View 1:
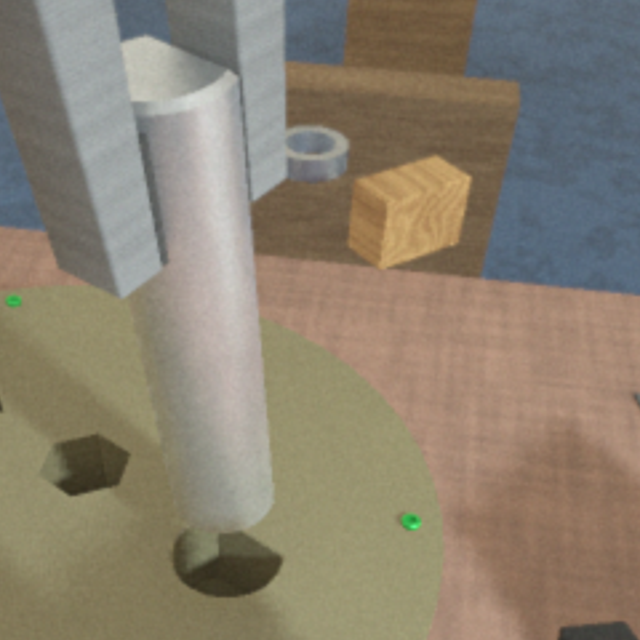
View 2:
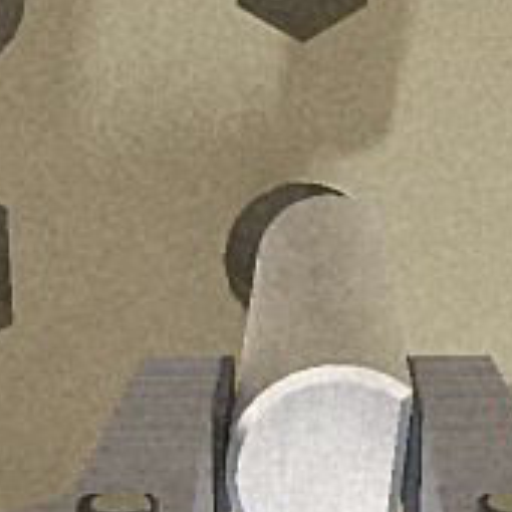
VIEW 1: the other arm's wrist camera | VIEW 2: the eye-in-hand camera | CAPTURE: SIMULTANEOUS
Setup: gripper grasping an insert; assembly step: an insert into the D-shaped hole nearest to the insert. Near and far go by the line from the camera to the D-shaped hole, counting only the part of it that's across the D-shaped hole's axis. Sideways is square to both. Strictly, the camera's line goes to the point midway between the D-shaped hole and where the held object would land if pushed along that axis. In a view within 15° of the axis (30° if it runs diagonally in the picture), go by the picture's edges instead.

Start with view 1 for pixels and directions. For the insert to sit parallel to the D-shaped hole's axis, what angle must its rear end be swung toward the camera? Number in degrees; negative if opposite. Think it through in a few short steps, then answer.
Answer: If it were straight, the insert would be seen about 46° from end-on
It's seen about 43° from end-on
Its rear end leans 46 - 43 = 3° toward the camera, so its tip points away from the camera
Final answer: -3
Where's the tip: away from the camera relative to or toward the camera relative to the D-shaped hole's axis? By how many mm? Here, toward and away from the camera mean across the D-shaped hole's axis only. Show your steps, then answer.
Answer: View 1: tip at x=224, y=498, D-shaped hole at x=226, y=553
View 2: tip at x=329, y=264, D-shaped hole at x=302, y=259
Let g be the gap along the axis, d the offset away from view 1's camera, and s the offset to the right in view 1
s ≈ -0.2 mm
In view 1 it looks 12.1 mm out along the axis: 0.67 g + 0.74 d = 12.1
In view 2 it looks 3.6 mm across the axis (right is positive): 0.93 d + 0.38 s = 3.6
Solving: g = 13.7 mm, d = 4.0 mm
Final answer: Away, 4.0 mm
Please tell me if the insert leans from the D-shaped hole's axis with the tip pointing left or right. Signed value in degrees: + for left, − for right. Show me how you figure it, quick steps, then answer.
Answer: Tip at x=224, y=498
50 mm back along its center line: x=195, y=304
If it were straight, that would be at x=219, y=293
The difference has a component of 24.9 px left
At about 5.73 px/mm, that's 24.9 / 5.73 = 4.3 mm
Its rear end leans asin(4.3 / 50) = 5° that way, so its tip points right
Final answer: -5
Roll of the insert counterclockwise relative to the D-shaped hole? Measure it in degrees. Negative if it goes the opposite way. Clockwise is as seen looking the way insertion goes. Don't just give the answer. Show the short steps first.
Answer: Across its tip, its midline runs from x=199, y=517 to x=249, y=479
Matched to the D-shaped hole, that would run from x=202, y=519 to x=246, y=478
So it's rolled about 6° clockwise
Final answer: -6
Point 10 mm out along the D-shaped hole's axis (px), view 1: x=226, y=523
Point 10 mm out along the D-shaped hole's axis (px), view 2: x=308, y=275
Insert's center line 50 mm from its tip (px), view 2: x=333, y=360
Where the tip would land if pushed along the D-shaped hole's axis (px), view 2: x=319, y=242
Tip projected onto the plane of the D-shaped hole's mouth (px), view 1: x=225, y=541
